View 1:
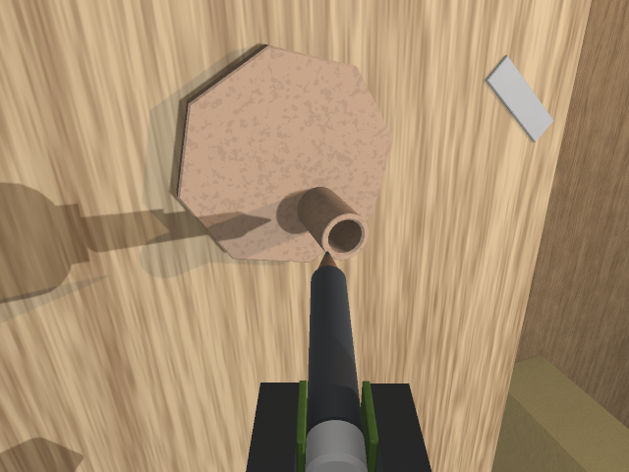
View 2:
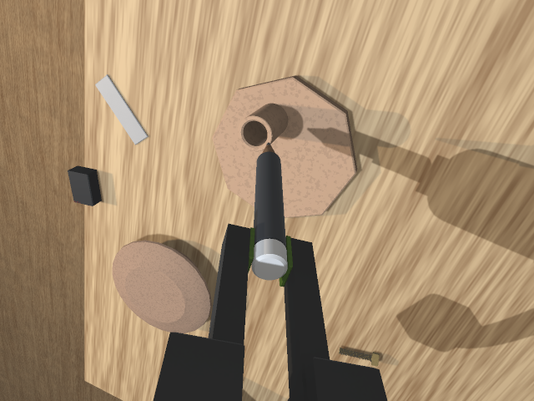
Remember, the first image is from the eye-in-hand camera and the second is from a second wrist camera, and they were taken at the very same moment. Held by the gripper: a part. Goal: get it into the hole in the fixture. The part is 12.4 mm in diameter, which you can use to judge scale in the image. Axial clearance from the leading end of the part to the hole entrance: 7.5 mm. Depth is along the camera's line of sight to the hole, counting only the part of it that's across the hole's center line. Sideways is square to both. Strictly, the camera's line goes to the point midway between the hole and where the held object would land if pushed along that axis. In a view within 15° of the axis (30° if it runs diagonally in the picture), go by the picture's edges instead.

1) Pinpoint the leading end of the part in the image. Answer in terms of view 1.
(327, 252)
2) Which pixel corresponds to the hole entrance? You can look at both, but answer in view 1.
(345, 237)
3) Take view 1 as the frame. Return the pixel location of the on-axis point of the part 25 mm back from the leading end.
(328, 284)
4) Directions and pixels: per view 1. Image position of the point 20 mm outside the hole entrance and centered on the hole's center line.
(366, 259)
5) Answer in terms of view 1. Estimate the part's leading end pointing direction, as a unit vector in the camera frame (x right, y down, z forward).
[0.01, -0.41, 0.91]
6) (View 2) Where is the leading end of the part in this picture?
(268, 143)
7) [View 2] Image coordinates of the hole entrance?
(254, 134)
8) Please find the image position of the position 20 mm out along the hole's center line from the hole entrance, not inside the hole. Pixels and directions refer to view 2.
(241, 144)
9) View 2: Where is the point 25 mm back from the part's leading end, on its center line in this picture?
(268, 164)
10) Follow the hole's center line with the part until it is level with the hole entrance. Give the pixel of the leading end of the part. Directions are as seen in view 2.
(272, 139)
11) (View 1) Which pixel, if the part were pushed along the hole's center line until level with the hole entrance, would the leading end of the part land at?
(320, 244)
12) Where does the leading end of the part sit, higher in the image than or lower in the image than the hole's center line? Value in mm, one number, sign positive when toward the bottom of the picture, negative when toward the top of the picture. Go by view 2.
2.0
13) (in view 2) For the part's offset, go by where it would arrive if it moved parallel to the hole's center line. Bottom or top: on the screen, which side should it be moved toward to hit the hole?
top
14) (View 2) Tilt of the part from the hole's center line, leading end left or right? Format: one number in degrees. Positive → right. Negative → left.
-18
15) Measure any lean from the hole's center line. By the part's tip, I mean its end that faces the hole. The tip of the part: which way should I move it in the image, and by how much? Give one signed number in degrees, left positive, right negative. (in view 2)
-18°
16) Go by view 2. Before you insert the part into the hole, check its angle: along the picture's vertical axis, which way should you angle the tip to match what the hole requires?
Down
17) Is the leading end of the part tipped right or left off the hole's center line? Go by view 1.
Right
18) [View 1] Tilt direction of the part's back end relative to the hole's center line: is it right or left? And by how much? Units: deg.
15 deg left
